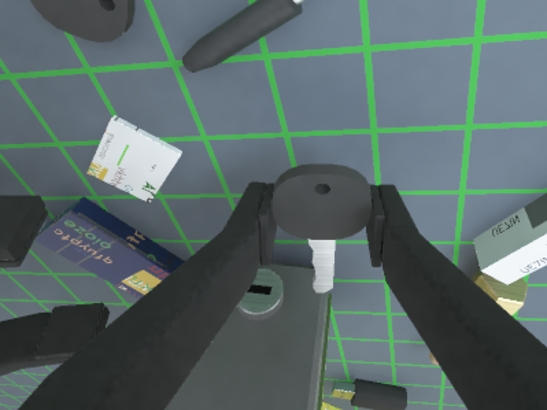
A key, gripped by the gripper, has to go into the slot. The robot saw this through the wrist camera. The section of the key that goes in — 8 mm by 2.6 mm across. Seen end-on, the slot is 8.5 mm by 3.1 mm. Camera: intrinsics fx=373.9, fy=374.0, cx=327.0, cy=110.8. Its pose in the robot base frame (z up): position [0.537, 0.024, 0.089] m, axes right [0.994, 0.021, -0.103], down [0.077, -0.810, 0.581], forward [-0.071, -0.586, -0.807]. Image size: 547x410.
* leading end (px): [320, 289]
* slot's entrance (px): [259, 289]
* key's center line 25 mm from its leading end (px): [321, 242]
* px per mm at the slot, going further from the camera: 2.7
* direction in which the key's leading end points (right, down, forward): [-0.02, 0.81, 0.58]
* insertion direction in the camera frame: [-0.02, 0.81, 0.59]
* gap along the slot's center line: 11.5 mm
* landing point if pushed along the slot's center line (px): [320, 306]

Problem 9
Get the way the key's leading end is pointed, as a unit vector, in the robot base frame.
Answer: [0.00, -1.00, 0.01]

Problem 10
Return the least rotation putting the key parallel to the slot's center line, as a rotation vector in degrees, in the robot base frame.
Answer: [0, 0, 0]

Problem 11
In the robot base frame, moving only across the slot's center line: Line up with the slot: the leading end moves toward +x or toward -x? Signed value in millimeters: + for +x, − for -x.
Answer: -22.3

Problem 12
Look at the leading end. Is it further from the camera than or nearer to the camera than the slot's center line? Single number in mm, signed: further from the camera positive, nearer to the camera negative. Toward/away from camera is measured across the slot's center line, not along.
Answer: -9.2

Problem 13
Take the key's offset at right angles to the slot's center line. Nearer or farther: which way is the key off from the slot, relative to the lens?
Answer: Nearer

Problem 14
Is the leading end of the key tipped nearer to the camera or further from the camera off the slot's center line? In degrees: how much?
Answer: 0°

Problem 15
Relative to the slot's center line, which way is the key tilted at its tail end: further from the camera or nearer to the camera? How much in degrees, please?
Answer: 0°

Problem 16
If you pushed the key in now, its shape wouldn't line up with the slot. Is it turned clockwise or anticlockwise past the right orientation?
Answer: It's turned anticlockwise past it.

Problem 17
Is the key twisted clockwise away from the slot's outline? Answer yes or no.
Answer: No
